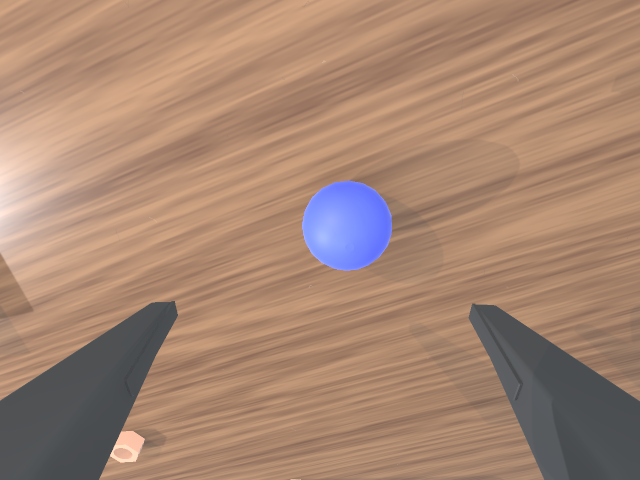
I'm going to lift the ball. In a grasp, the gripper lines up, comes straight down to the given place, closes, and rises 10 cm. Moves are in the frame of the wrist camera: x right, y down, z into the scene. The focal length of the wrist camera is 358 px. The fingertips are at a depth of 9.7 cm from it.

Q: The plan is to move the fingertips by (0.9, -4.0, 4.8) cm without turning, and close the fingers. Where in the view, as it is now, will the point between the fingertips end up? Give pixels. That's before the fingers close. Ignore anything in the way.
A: (343, 186)

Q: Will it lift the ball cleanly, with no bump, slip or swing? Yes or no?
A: No

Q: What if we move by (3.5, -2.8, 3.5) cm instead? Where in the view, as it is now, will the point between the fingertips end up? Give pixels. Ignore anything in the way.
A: (416, 213)

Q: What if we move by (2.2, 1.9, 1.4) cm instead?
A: (394, 363)

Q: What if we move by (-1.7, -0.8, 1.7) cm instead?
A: (269, 272)

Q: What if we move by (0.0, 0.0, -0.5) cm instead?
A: (324, 315)

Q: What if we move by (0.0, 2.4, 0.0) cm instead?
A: (322, 400)

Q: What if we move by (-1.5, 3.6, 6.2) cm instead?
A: (287, 362)

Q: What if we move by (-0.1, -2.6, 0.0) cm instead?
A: (318, 212)
